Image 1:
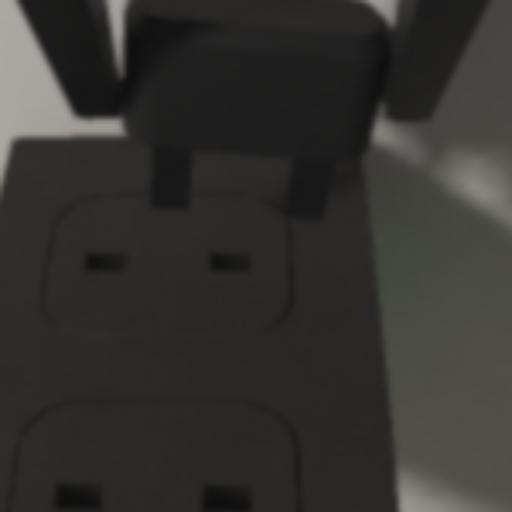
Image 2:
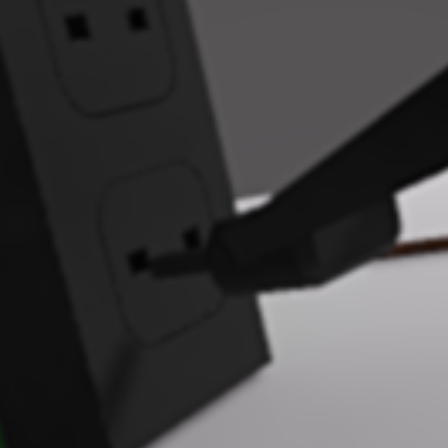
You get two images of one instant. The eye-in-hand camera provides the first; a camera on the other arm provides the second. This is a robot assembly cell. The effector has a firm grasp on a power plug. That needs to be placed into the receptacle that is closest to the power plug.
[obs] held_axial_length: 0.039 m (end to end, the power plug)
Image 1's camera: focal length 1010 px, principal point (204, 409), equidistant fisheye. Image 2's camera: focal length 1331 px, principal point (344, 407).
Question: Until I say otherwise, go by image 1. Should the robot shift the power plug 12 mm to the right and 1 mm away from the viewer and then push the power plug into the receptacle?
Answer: Not yet. That move goes the wrong way. Tilt the power plug's rear end 5.2 degrees to the left, pivoting on its leading end. Move the power plug 12 mm to the left and 1 mm away from the viewer. Then slide it straight in.
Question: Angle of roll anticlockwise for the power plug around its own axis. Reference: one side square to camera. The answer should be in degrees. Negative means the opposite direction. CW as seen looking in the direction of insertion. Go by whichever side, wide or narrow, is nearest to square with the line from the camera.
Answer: 4.0
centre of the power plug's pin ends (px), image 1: (236, 208)
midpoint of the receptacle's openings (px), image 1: (168, 260)
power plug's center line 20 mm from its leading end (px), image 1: (248, 113)
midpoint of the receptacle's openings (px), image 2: (166, 251)
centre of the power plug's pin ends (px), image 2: (190, 253)
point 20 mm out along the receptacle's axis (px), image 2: (248, 238)
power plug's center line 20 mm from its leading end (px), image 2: (273, 241)
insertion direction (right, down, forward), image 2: [-0.89, 0.08, 0.44]
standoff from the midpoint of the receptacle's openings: 13 mm
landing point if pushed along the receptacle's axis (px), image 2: (136, 261)
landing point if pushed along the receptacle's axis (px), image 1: (236, 262)
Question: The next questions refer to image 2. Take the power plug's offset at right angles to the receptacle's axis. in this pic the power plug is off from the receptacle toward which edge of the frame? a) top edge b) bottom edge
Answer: b
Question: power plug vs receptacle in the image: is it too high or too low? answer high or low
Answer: low
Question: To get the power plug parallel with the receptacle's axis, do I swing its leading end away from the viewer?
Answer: no
